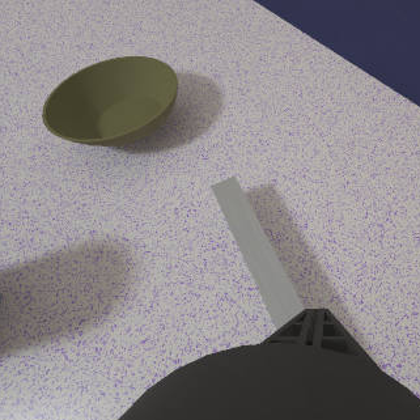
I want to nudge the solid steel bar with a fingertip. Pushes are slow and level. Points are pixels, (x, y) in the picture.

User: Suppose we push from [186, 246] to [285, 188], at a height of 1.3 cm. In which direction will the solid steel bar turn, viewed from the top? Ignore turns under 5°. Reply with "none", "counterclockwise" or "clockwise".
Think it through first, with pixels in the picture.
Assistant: In the picture, it goes mostly right.
The center of mass is at [269, 274].
The push's line passes above the center of mass.
Pushing right, above the center of mass, turns it clockwise.
Answer: clockwise
